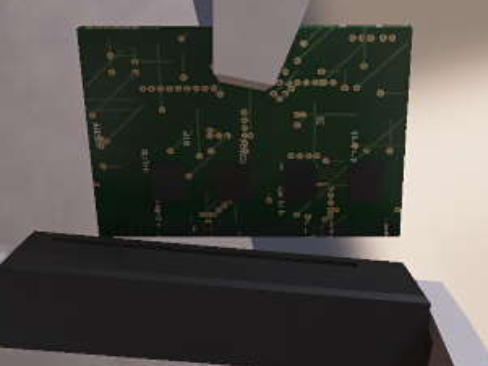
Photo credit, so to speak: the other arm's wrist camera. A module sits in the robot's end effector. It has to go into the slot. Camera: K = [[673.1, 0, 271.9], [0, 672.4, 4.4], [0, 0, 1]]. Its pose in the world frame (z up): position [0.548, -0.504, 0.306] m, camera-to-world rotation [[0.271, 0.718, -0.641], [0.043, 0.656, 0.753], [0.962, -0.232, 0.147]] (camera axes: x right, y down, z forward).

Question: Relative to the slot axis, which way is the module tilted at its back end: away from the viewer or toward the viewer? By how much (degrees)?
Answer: 20.4° toward
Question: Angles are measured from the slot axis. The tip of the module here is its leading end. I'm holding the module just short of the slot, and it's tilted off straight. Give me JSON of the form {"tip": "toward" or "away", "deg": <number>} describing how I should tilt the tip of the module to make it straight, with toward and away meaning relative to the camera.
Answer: {"tip": "toward", "deg": 20.4}
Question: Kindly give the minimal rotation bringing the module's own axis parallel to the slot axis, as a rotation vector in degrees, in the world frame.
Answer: [-11, 2, -18]
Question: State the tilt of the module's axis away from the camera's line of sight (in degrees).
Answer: 52.7
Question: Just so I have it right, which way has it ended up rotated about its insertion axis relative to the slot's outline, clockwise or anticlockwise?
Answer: Clockwise
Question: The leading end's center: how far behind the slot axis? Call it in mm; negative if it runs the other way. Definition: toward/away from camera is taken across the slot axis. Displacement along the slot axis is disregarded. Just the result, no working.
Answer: 1.3
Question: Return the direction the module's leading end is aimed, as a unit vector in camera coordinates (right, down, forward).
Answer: [0.01, 0.95, 0.32]
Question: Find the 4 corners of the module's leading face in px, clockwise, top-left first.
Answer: (106, 233), (393, 232), (394, 237), (104, 237)
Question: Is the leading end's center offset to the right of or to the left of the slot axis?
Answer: Right
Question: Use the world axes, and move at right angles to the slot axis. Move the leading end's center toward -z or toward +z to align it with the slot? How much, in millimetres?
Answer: 8.9 mm -z
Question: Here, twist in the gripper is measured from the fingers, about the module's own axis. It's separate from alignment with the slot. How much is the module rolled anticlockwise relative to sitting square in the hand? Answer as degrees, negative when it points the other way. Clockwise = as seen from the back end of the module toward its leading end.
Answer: -3.5
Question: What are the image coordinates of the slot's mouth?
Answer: (204, 252)
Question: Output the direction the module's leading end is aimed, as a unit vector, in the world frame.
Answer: [0.48, 0.86, -0.16]
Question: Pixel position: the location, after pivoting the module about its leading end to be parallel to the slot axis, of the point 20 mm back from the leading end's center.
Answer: (258, 144)
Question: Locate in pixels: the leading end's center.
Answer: (249, 235)
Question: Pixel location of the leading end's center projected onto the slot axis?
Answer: (206, 233)
